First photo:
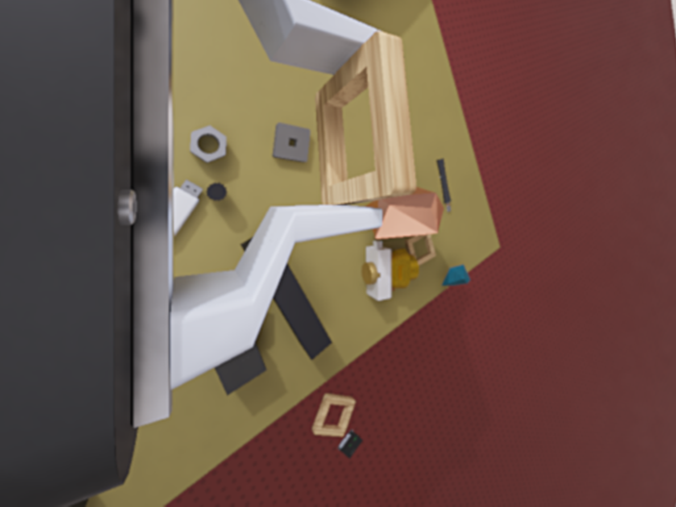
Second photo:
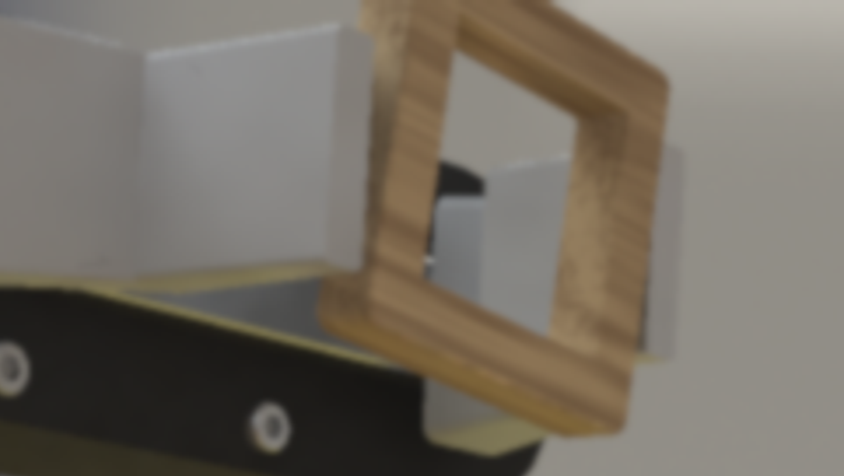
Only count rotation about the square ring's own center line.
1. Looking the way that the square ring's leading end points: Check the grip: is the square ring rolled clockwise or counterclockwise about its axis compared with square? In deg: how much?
counterclockwise, 7°
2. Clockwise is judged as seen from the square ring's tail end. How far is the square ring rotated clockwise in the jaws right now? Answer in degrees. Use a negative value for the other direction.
-7
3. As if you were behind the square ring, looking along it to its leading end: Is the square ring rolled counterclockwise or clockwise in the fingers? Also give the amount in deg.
counterclockwise, 7°
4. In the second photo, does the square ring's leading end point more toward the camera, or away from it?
toward
